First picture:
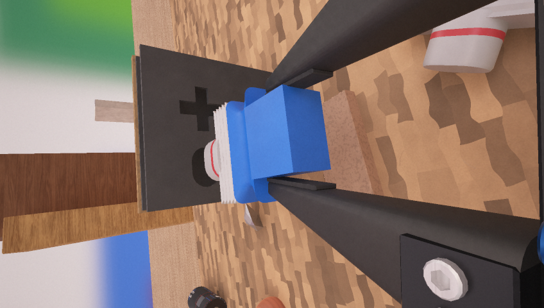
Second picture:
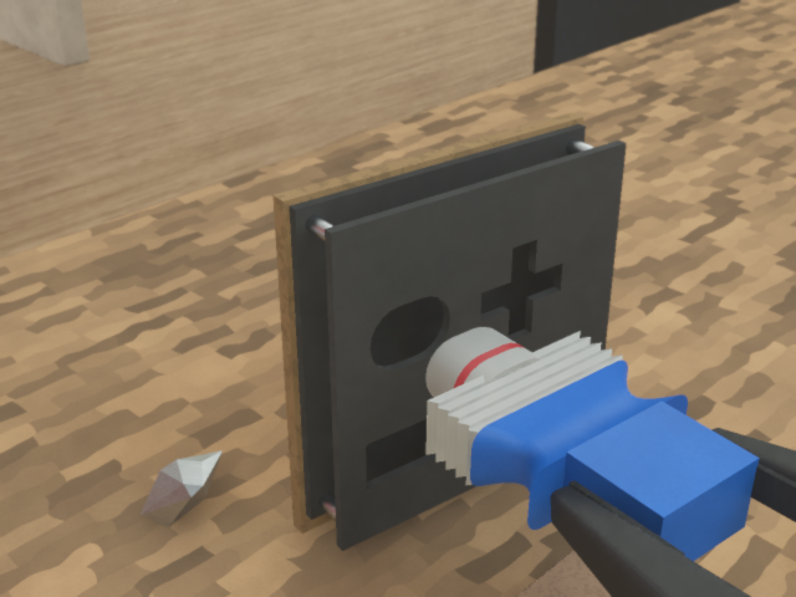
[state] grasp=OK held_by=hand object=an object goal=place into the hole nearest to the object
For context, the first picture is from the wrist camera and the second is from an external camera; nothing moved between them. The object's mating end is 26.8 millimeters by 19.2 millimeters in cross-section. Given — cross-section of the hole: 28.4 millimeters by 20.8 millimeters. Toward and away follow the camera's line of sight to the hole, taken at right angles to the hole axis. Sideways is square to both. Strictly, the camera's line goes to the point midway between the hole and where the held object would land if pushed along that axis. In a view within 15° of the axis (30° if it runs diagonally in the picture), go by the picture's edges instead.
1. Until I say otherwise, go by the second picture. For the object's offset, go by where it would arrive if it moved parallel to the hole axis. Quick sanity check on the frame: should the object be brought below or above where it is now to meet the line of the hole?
Below

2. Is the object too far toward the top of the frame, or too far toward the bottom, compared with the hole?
Too far toward the top

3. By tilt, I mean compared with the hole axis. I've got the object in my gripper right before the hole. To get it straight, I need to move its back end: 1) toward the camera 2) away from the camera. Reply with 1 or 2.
1

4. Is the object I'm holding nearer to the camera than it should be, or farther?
It's farther than it should be.

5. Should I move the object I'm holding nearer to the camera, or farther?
I should move it nearer.
